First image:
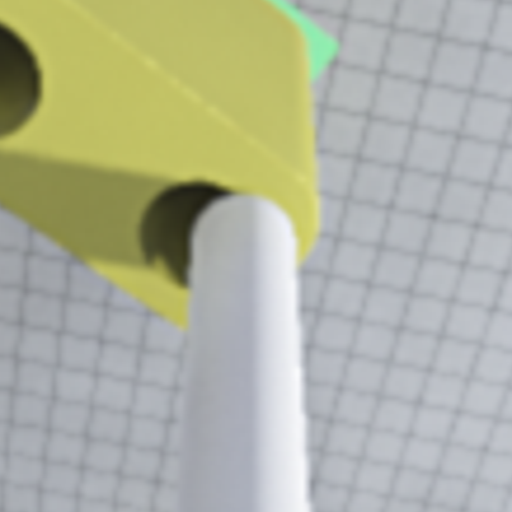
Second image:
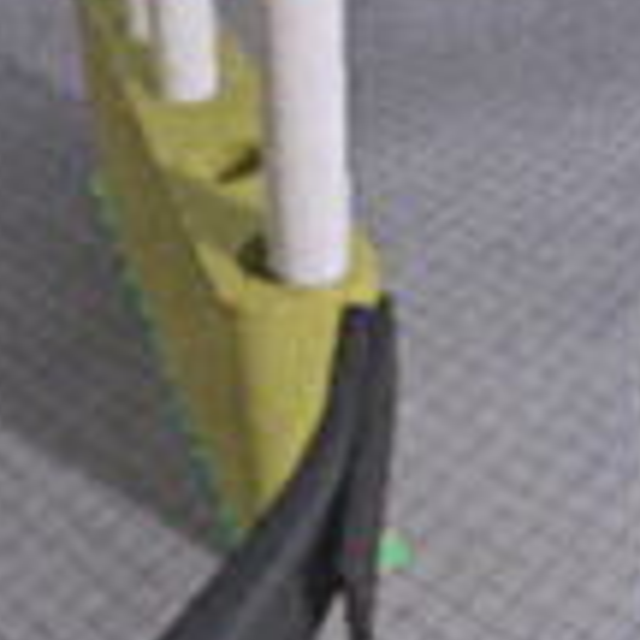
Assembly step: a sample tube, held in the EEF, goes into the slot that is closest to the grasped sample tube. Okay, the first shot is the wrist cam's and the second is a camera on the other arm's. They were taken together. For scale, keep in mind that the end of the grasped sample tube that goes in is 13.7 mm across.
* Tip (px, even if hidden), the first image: (243, 238)
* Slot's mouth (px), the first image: (198, 236)
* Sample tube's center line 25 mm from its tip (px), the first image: (242, 320)
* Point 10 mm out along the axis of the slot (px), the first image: (195, 267)
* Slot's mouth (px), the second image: (280, 256)
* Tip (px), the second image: (309, 265)
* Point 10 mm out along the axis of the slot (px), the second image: (277, 208)
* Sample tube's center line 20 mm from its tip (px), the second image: (303, 168)
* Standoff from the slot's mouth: 0.2 mm
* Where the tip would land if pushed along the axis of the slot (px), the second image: (309, 266)
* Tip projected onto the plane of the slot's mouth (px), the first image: (243, 238)
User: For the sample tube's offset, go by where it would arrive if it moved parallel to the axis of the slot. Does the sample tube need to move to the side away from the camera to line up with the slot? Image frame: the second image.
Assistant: Yes
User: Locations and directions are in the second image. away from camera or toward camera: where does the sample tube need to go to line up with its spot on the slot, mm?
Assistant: away from camera, 3.9 mm
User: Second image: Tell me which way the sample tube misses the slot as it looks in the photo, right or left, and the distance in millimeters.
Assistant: Right, 4.9 millimeters
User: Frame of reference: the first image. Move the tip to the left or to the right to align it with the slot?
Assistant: Left
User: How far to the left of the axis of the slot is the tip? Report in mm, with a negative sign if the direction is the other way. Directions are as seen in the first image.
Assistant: -6.3
